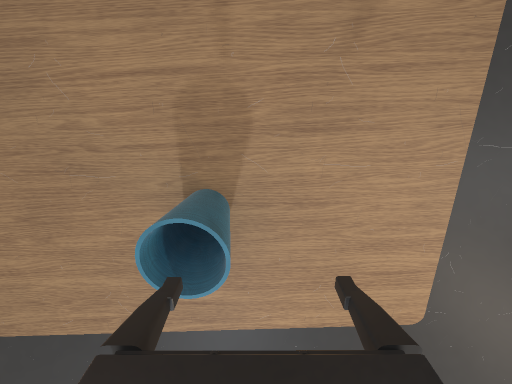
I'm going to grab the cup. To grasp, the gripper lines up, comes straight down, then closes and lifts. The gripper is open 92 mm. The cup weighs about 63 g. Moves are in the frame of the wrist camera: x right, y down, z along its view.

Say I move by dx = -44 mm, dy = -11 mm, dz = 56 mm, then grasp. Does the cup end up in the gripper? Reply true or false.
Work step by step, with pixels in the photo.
Open fingertips: (151, 244) and (260, 243)
Their height above the table: 75 mm
Way in: a finger hits the cup at (140, 263).
Answer: false

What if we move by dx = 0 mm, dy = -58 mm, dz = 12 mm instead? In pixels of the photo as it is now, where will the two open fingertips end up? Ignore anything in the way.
(188, 187) and (328, 186)

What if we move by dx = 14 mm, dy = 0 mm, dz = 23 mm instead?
(213, 269) and (344, 269)
